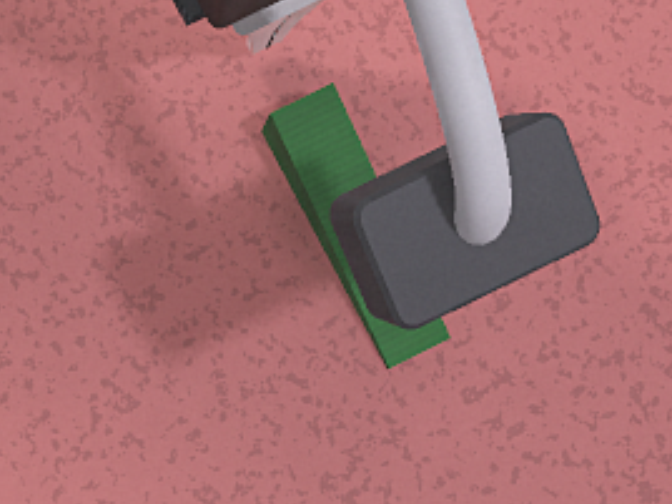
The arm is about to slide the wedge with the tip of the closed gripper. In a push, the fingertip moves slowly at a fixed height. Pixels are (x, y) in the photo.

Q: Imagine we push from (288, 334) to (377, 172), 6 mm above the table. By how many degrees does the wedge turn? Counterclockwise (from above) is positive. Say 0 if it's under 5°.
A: 45
